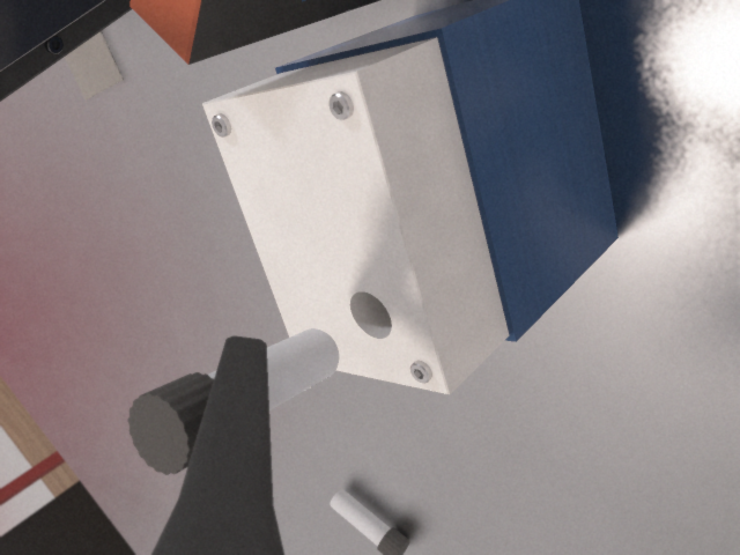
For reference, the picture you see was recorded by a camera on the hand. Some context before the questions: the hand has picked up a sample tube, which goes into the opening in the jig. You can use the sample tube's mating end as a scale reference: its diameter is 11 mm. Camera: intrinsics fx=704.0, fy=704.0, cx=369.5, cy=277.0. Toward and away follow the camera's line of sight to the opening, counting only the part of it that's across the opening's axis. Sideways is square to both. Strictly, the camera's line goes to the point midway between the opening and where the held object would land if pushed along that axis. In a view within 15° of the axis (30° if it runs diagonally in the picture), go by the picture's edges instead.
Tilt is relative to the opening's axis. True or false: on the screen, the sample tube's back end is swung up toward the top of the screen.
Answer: True
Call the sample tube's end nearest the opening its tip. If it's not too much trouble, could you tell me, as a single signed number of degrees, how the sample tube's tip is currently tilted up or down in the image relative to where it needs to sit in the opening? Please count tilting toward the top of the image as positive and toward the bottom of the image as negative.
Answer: -7°
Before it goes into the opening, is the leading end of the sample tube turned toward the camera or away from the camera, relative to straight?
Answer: away
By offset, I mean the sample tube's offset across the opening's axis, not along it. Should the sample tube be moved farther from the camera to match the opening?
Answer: No
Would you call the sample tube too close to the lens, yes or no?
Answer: No
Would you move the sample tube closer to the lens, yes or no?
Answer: Yes
